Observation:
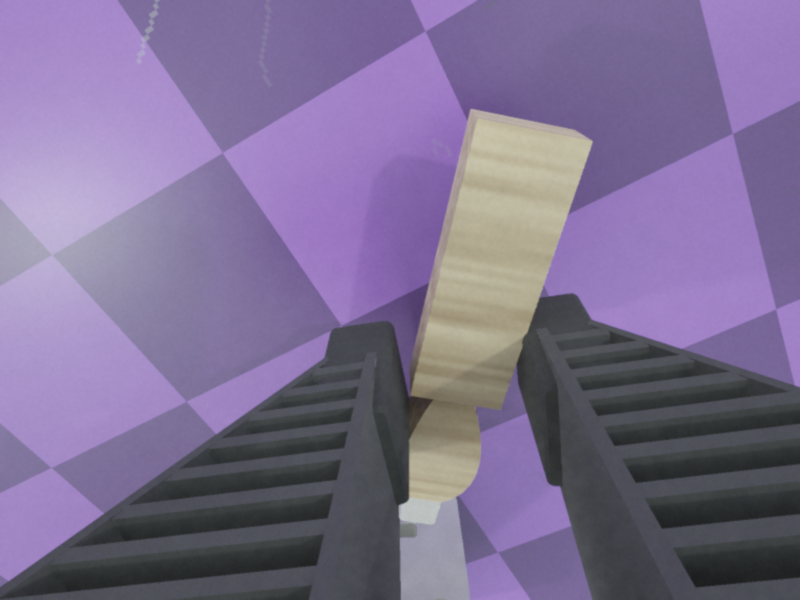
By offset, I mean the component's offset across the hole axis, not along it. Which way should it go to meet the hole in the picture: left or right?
Left
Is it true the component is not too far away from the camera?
Yes
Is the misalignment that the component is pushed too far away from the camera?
No
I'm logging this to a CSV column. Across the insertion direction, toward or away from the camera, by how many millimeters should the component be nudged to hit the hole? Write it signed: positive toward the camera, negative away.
-4.3
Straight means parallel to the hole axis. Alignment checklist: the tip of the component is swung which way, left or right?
left
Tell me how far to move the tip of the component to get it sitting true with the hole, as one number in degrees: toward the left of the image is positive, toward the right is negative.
-11°
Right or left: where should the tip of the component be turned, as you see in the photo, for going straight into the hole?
right
